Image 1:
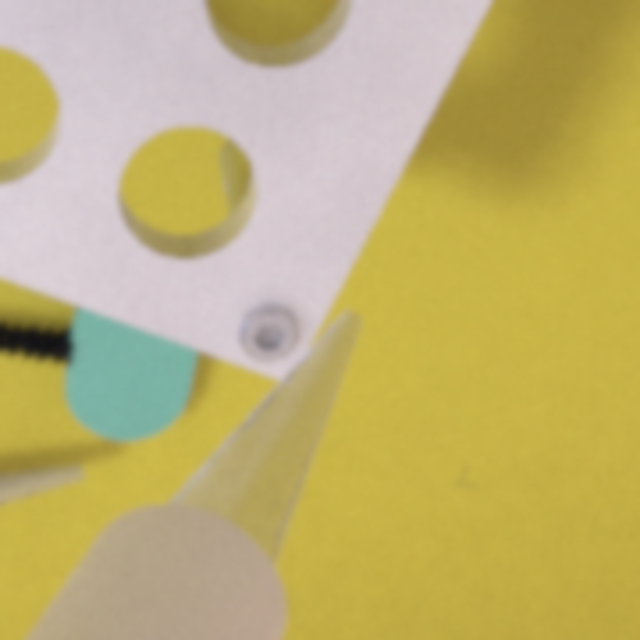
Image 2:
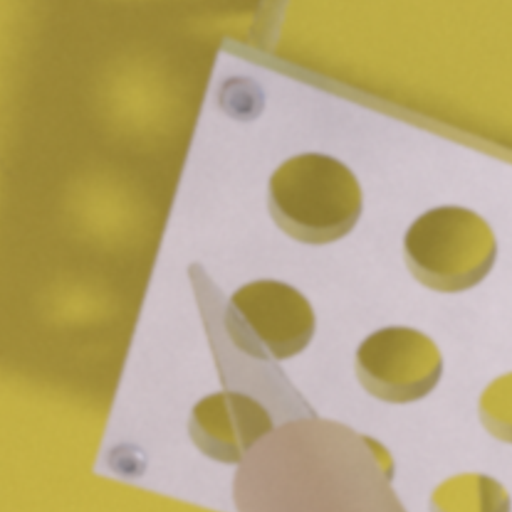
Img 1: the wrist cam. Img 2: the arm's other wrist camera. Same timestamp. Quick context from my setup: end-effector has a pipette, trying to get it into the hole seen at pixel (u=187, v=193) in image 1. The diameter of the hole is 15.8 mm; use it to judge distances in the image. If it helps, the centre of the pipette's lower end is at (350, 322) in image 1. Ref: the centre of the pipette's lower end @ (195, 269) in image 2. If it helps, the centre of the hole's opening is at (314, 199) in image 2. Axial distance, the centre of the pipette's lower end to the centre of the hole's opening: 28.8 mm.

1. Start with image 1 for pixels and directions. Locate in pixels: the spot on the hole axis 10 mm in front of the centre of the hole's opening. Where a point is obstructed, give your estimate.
(192, 230)
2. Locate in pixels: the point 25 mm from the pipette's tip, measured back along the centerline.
(284, 431)
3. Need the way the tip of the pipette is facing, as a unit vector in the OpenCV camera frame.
[0.35, -0.55, 0.76]
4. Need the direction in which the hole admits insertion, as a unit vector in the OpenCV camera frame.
[0.00, -0.61, 0.79]
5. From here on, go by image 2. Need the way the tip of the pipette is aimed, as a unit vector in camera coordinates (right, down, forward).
[-0.35, -0.60, 0.72]
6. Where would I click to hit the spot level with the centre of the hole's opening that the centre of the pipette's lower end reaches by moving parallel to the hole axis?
(220, 190)
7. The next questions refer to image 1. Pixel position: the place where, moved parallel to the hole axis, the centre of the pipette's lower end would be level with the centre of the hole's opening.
(320, 207)
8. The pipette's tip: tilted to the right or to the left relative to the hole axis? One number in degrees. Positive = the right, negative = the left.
20
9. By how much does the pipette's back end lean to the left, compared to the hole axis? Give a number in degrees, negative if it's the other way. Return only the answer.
20
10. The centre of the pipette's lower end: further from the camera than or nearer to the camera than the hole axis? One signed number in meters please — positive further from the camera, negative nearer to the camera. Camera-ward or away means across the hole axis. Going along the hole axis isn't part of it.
0.005
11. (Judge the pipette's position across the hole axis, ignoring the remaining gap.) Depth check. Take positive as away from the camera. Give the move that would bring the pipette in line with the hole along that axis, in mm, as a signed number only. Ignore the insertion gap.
-5
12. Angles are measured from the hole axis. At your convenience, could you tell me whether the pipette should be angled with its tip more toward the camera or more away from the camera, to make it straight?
Toward
